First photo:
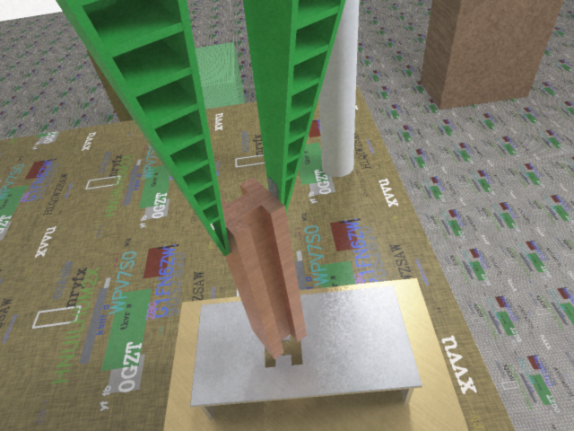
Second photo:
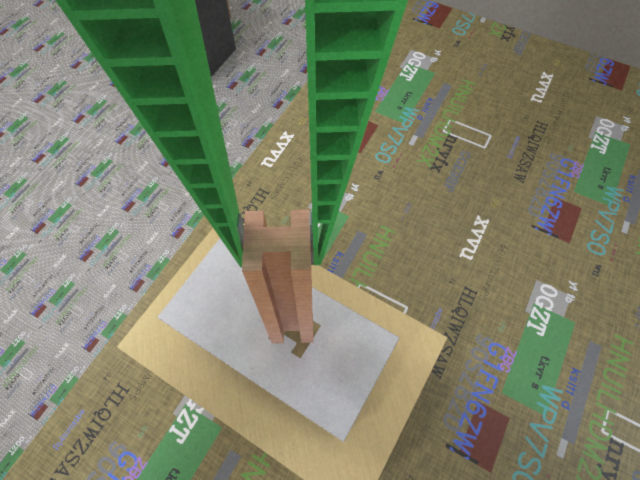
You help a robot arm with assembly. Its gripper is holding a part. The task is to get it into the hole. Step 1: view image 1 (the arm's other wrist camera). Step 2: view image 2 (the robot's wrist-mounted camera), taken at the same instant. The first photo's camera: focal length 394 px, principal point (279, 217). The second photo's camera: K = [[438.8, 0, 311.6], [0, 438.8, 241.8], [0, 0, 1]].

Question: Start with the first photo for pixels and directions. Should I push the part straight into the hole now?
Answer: Not yet. Roll the part 33 degrees clockwise, as seen from its upper end. Then push it straight in.
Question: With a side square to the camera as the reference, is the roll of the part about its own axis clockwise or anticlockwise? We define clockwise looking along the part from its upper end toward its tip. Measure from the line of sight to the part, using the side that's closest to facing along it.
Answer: anticlockwise
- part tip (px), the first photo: (279, 332)
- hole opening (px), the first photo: (282, 347)
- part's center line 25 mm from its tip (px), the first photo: (273, 311)
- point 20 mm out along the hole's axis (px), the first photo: (278, 332)
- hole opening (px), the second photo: (294, 331)
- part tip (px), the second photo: (292, 322)
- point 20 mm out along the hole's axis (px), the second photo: (292, 322)
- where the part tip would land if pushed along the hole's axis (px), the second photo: (294, 331)
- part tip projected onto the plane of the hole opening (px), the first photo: (282, 347)
